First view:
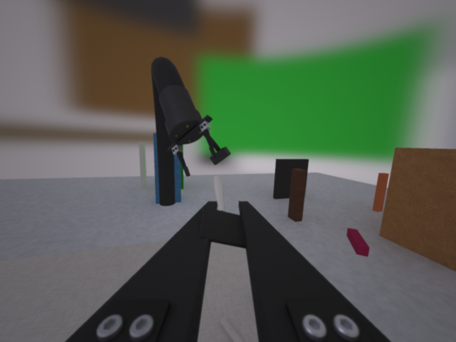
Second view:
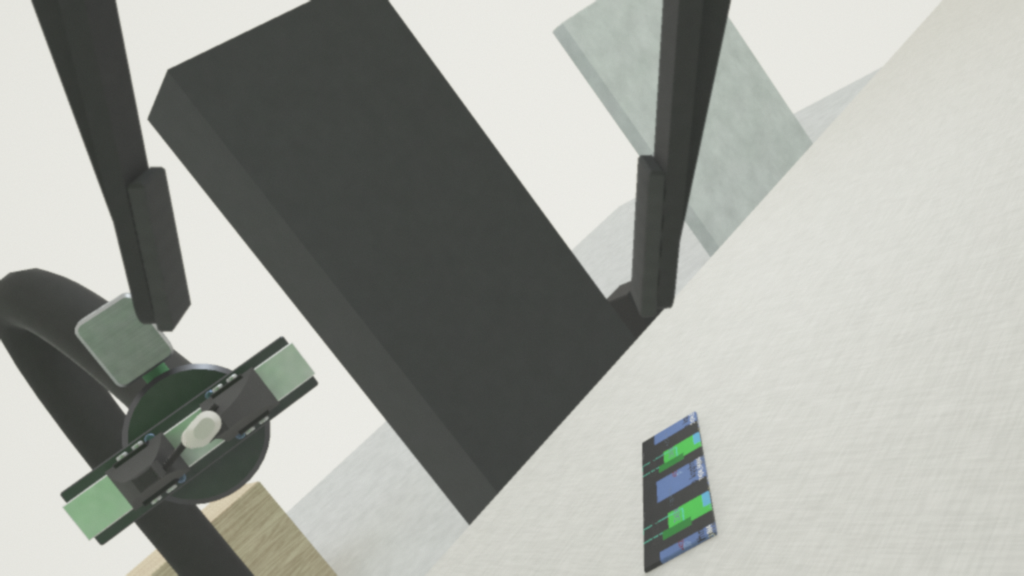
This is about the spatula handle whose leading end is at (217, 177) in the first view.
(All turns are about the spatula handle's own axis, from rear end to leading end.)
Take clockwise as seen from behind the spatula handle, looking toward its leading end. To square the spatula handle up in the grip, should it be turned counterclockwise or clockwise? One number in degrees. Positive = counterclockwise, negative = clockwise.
15.8

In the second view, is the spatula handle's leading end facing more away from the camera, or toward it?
toward

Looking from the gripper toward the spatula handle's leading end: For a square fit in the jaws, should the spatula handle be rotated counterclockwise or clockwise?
counterclockwise

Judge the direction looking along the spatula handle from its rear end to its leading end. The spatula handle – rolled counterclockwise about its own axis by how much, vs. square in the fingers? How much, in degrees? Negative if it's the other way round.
-15.8

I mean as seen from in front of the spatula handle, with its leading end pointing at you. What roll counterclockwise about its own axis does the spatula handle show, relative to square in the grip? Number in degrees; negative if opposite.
15.8
